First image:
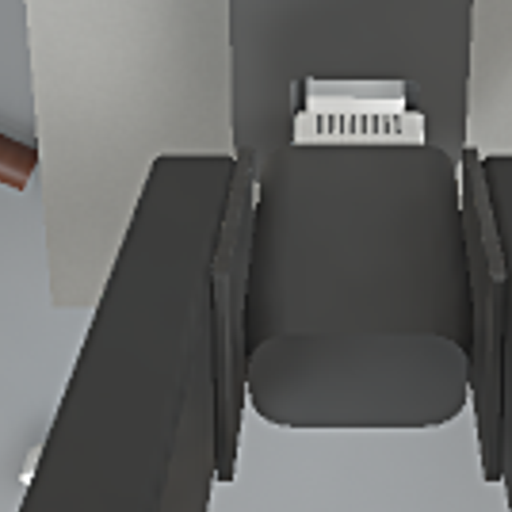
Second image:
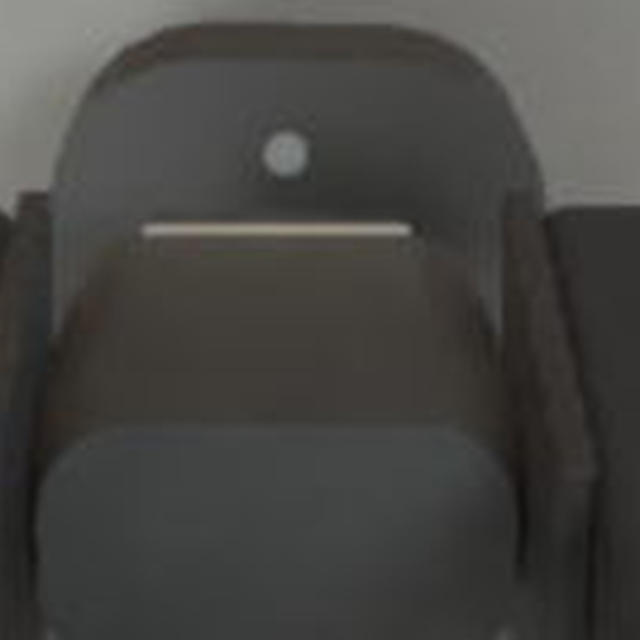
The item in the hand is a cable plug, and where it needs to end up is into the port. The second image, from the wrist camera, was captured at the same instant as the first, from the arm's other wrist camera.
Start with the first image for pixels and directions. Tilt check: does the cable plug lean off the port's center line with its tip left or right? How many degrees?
0 deg
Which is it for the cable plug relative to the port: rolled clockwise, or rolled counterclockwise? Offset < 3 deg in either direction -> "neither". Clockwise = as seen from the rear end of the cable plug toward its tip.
neither
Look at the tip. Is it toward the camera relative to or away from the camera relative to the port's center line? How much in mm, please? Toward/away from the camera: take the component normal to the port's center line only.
Away, 1 mm
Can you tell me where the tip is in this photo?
(358, 141)
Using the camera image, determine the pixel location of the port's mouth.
(355, 111)
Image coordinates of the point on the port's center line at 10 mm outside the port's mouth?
(355, 164)
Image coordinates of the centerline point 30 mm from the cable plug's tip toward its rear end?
(358, 347)
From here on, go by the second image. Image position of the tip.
(277, 296)
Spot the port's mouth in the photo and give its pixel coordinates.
(283, 285)
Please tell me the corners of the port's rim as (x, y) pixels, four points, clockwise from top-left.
(150, 208), (419, 212), (416, 362), (148, 358)
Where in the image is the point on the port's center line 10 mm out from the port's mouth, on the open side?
(284, 343)
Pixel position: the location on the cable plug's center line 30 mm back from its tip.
(277, 513)
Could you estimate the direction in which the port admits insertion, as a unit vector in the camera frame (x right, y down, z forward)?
[0.00, -0.04, 1.00]
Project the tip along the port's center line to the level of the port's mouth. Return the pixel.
(277, 271)
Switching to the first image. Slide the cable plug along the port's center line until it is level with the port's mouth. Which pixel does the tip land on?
(358, 117)
